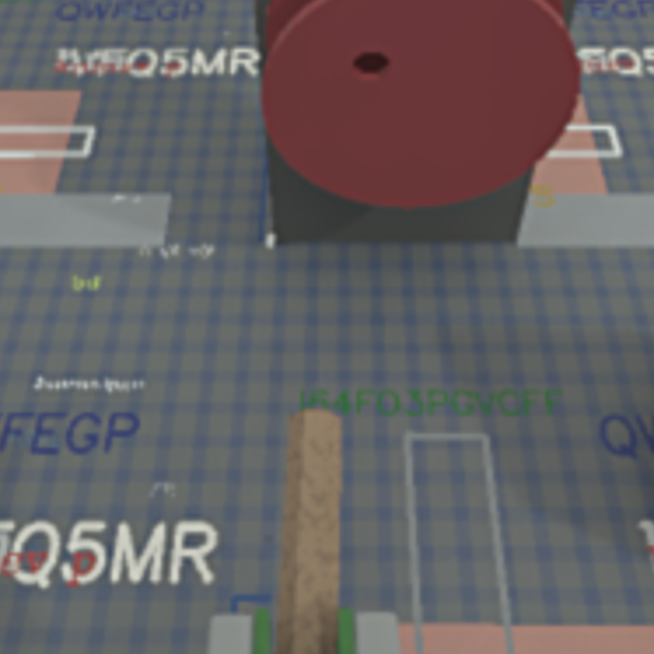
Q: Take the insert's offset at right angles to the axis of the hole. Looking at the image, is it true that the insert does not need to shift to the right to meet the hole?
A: No

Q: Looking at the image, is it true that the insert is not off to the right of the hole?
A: Yes

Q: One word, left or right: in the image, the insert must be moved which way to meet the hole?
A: right
